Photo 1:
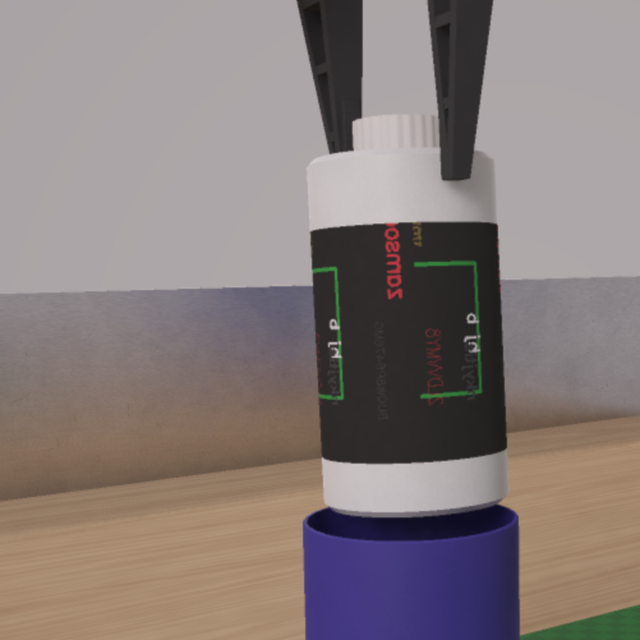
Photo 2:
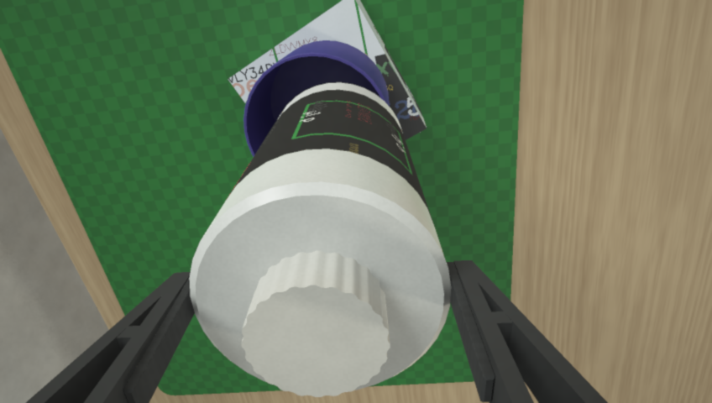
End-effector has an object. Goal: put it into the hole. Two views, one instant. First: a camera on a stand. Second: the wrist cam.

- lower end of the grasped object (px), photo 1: (417, 502)
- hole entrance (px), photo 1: (411, 517)
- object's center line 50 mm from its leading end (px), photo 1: (410, 350)
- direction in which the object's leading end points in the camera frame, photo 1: [0.04, 1.00, 0.07]
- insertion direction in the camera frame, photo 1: [0.01, 0.99, 0.10]
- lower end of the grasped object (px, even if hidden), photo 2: (338, 148)
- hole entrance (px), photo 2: (317, 130)
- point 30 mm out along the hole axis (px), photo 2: (307, 152)
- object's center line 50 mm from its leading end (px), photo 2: (333, 193)
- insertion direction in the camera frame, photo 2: [0.05, -0.44, 0.89]
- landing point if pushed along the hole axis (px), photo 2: (339, 146)
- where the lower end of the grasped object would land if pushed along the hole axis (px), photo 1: (417, 509)
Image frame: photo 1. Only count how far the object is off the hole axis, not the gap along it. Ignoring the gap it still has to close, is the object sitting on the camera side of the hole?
No
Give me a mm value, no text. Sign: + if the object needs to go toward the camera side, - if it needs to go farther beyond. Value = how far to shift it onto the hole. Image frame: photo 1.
13
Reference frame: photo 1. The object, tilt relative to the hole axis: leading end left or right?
right
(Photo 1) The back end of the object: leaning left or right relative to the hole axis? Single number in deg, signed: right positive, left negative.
-2
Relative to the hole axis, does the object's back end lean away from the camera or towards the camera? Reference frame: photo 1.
away
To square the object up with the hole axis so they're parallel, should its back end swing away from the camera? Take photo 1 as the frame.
no
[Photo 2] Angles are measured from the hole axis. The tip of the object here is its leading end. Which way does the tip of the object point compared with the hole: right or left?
Left
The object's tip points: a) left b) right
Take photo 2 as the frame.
a
